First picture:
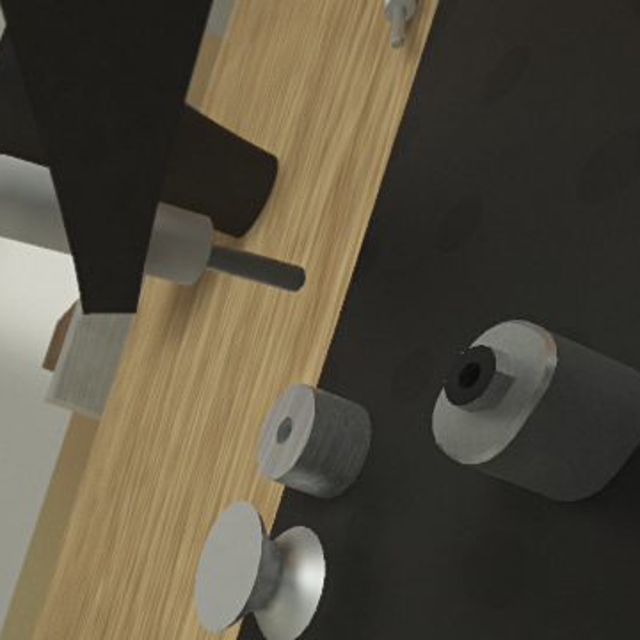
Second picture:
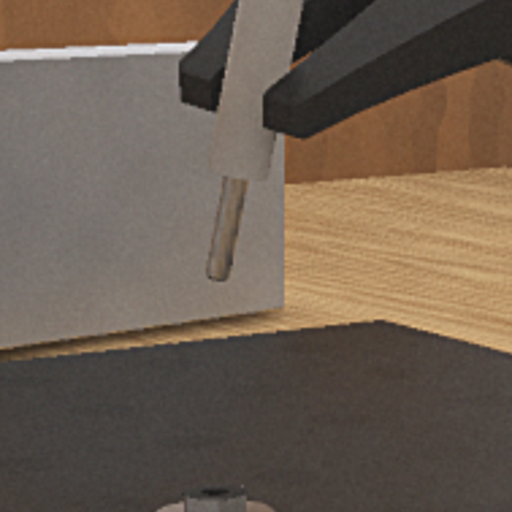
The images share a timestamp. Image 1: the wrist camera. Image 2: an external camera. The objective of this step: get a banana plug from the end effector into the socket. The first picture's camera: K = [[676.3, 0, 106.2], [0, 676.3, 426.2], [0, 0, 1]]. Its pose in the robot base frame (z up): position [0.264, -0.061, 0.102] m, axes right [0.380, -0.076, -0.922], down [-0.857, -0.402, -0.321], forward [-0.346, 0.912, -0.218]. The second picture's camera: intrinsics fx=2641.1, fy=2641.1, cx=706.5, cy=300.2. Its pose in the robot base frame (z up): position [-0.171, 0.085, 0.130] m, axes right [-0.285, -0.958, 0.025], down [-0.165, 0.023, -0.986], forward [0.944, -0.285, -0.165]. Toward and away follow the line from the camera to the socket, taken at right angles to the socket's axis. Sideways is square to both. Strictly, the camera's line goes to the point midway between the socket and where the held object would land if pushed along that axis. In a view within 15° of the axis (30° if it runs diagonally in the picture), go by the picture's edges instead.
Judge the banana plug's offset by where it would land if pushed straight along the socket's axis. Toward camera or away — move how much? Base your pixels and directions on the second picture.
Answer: 3.4 mm toward the camera.

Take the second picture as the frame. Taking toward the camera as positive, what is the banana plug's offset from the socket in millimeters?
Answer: -3.4 mm

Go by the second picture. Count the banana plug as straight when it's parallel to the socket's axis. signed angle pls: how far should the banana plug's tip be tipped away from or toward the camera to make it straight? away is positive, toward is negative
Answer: -5°

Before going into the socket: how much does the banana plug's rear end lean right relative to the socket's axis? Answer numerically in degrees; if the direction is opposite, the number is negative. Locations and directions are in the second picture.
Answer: +11

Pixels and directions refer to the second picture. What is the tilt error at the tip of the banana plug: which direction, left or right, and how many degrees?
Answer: Left, 11°

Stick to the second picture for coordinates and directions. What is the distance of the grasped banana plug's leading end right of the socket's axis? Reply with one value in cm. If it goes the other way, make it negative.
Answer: +0.05

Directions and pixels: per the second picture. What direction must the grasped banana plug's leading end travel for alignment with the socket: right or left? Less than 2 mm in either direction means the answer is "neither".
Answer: neither
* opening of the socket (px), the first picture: [469, 375]
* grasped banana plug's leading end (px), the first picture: [300, 280]
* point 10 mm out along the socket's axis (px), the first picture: [419, 354]
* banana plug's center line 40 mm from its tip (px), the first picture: [47, 209]
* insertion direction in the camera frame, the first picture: [0.92, 0.32, 0.22]
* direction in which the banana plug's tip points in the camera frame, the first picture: [0.93, 0.16, 0.34]
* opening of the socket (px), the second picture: [214, 492]
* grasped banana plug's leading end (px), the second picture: [216, 278]
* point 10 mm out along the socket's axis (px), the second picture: [214, 432]
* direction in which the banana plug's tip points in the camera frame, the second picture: [-0.22, 0.95, 0.20]
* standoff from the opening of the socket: 3.48 cm
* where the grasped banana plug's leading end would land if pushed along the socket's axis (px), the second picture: [218, 487]
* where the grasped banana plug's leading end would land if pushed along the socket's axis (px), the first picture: [483, 359]

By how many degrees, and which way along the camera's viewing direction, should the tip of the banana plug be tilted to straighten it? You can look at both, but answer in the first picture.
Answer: 10° toward the camera

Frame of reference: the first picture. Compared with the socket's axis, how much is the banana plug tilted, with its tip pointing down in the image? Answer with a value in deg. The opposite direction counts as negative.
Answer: -6

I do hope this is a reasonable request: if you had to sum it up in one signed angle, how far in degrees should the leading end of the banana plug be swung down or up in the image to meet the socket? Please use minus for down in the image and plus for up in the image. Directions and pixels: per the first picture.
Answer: -6°
